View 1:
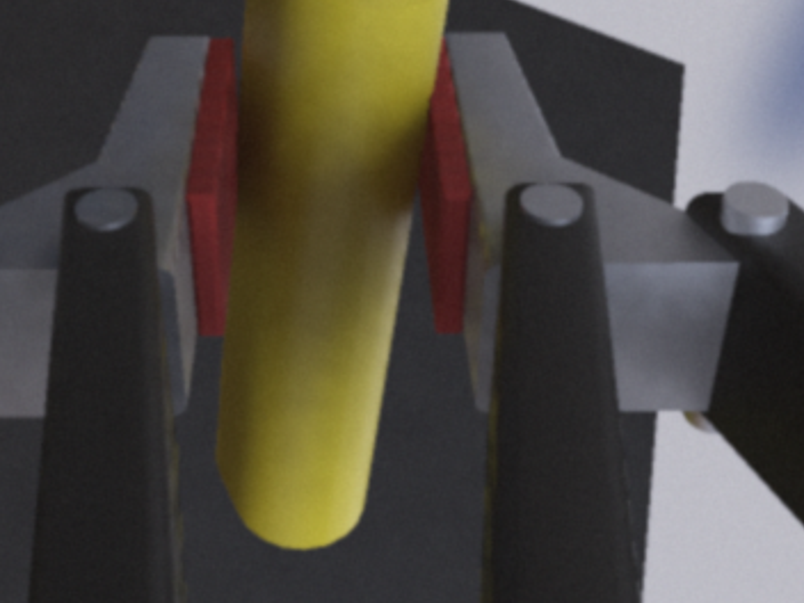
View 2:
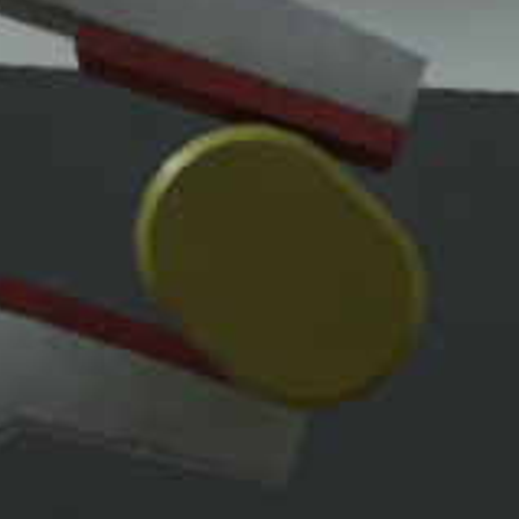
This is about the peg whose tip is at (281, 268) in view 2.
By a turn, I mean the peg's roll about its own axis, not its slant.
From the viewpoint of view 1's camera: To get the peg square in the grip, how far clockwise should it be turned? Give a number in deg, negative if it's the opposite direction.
24.4

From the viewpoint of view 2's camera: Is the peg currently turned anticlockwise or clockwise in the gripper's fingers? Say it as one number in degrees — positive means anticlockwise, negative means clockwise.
-24.4

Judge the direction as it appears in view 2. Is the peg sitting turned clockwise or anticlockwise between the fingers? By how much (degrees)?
24.4° clockwise

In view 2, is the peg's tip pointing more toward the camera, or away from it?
Toward

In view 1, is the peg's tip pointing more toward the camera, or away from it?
Away
